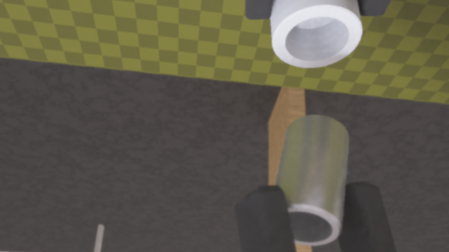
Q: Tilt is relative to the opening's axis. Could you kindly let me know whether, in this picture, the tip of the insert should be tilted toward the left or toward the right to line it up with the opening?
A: The tip should be tilted toward the left.
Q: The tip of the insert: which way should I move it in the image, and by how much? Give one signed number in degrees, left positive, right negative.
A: 10°
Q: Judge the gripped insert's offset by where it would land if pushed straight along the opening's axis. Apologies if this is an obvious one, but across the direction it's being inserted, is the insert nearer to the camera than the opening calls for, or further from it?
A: further
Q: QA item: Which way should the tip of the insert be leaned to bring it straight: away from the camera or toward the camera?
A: The tip should be leaned 16° toward the camera.
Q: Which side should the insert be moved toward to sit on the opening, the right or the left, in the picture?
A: right
